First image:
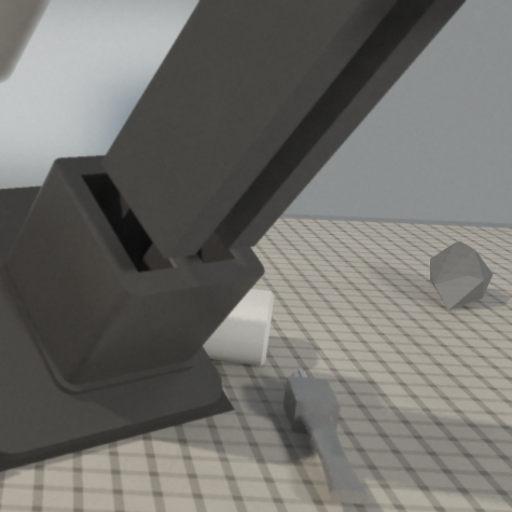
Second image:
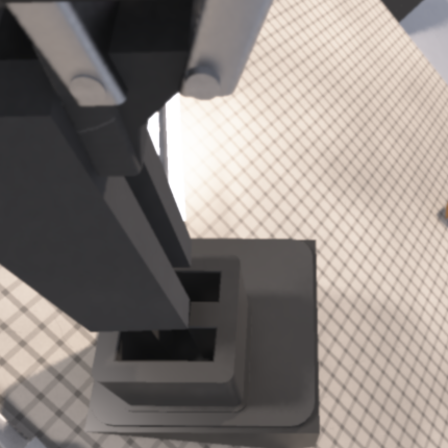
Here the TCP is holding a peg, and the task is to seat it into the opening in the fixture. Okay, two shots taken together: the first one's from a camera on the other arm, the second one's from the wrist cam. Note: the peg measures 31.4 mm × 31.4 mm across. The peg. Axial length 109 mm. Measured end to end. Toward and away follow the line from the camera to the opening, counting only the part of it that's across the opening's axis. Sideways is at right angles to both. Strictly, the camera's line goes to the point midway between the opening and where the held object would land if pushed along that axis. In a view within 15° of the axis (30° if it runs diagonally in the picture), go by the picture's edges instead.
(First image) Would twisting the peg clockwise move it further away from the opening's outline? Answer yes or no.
No
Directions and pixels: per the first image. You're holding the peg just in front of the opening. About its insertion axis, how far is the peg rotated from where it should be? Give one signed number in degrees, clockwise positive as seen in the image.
-3°
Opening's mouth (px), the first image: (159, 216)
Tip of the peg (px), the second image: (143, 284)
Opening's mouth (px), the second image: (169, 314)
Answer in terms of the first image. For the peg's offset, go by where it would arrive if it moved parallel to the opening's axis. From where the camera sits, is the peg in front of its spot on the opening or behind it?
in front
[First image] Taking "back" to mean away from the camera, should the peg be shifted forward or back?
back
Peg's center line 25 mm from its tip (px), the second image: (121, 255)
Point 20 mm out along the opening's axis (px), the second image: (157, 292)
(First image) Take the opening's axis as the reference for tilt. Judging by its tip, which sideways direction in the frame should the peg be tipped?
Right
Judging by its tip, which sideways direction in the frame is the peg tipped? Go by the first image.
Left
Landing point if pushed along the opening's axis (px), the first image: (155, 238)
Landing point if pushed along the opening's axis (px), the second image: (152, 299)
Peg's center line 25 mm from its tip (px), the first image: (233, 129)
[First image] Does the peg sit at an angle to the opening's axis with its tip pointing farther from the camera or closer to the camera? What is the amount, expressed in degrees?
3° closer
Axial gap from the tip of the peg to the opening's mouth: 12.8 mm
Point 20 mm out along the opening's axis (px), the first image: (195, 163)
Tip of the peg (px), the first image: (178, 205)
